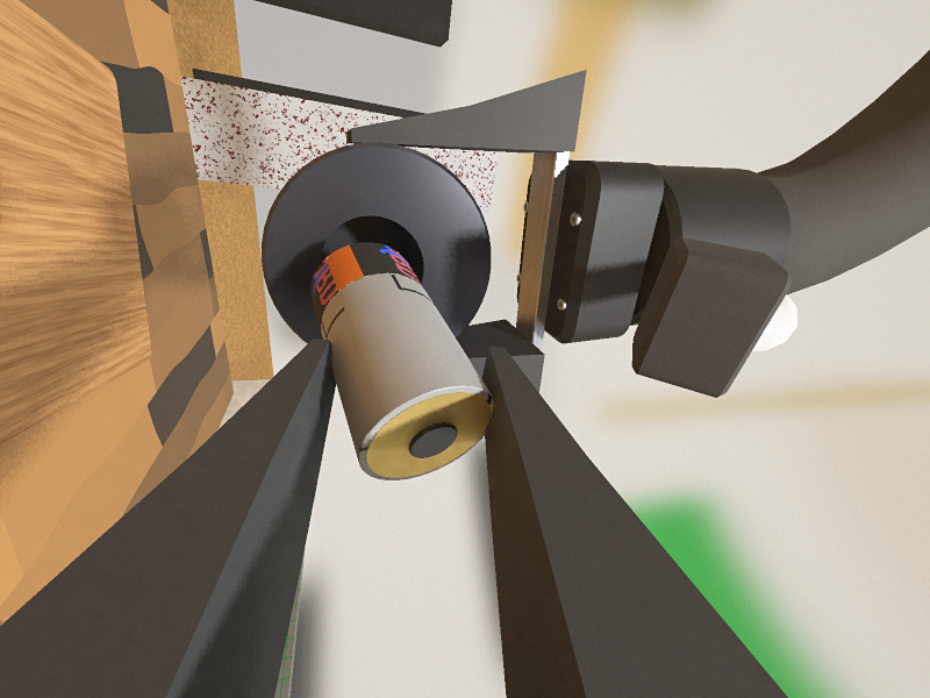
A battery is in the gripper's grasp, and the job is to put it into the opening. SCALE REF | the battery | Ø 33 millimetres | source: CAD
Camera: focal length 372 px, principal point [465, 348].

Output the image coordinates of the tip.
[364, 288]
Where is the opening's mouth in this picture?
[374, 269]
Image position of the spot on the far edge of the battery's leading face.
[374, 324]
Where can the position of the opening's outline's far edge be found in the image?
[387, 314]
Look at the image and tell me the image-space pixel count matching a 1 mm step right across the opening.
2.9
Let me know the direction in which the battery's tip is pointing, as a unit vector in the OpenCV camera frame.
[-0.42, -0.66, 0.62]
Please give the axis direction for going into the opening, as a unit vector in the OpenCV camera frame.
[-0.30, -0.44, 0.85]
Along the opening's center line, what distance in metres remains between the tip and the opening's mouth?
0.0085 m
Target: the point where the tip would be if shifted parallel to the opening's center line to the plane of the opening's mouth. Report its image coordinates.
[362, 280]
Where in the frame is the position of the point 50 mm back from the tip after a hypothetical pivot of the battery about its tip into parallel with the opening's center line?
[381, 358]
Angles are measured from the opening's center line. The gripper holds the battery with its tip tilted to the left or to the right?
The tip is tilted to the left.
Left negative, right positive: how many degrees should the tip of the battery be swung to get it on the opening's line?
5°
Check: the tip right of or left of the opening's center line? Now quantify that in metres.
left, 0.0050 m
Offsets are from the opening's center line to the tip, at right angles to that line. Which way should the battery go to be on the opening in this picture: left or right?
right
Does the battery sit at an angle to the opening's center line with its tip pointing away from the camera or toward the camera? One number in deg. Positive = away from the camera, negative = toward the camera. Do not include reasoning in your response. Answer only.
-19
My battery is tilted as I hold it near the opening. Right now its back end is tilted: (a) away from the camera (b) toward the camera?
a
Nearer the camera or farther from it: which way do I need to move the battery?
Nearer the camera.
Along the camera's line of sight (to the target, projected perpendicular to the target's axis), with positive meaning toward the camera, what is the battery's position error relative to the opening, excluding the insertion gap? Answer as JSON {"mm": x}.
{"mm": -3.0}
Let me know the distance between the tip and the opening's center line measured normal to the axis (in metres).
0.0058 m
